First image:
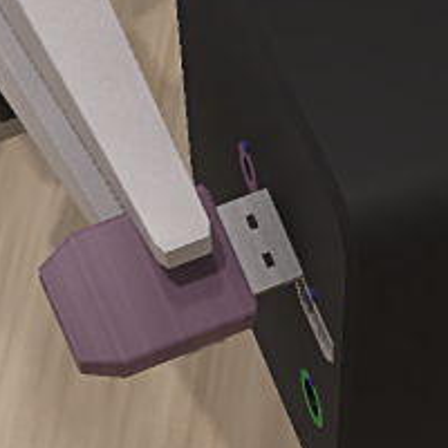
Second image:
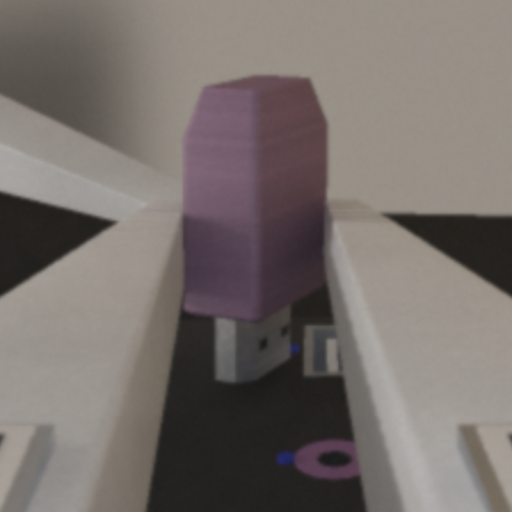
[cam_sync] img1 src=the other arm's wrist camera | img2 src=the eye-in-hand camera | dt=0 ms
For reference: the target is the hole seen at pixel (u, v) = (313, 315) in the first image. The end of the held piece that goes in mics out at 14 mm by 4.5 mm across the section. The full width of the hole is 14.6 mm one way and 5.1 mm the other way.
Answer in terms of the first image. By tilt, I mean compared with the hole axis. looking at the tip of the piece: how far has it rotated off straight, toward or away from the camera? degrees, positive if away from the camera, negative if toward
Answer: +2°
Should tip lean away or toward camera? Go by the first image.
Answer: toward
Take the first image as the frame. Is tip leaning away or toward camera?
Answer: away
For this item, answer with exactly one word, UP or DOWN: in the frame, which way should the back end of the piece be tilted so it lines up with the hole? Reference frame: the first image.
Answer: UP
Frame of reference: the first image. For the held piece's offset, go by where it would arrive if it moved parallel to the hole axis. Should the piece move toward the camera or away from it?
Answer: away
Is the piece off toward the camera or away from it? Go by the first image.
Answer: toward
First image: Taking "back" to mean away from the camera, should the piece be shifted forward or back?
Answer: back
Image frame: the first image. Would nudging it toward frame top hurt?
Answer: Yes
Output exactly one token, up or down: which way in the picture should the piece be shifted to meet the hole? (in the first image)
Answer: down
